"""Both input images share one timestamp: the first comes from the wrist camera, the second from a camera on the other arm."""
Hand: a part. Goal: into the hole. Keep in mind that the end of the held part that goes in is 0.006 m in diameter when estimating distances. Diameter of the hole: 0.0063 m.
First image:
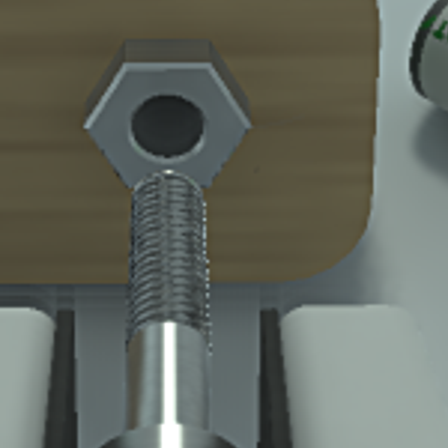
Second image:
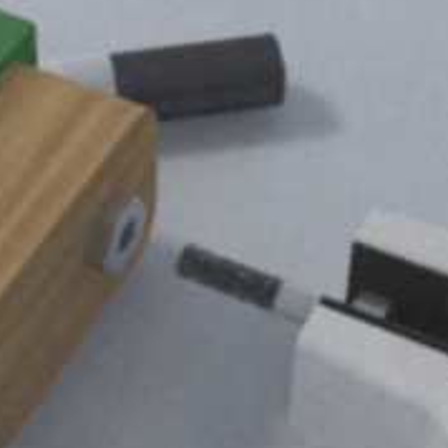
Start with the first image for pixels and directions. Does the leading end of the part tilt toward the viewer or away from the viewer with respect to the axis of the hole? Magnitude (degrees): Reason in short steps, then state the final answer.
Leading end at [167, 199]
20 mm back along its center line: [167, 381]
If it were straight, that would be at [168, 380]
The difference has a component of 0.7 px away from the viewer
At about 11.93 px/mm, that's 0.7 / 11.93 = 0.1 mm
Its tail end leans asin(0.1 / 20) = 0° that way
Answer: 0°
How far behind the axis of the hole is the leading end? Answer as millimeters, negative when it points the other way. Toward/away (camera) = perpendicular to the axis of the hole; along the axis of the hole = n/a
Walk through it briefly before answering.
The first image: leading end at [167, 199], hole at [167, 129]
The second image: leading end at [182, 258], hole at [127, 237]
Let g be the gap along the axis, d the offset away from the first image's camera, and s the offset to the right in the first image
s ≈ 0.0 mm
In the first image it looks 5.5 mm out along the axis: 0.55 g + 0.84 d = 5.5
In the second image it looks 9.4 mm out along the axis: 0.95 g + 0.25 d + 0.2 s = 9.4
Solving: g = 9.9 mm, d = 0.1 mm
Answer: 0.1
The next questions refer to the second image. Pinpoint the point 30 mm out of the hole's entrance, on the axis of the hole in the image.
[295, 302]
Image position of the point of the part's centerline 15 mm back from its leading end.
[266, 291]
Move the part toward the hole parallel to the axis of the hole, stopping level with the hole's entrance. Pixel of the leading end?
[127, 237]
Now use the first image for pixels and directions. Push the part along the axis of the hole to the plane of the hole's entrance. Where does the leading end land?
[167, 129]
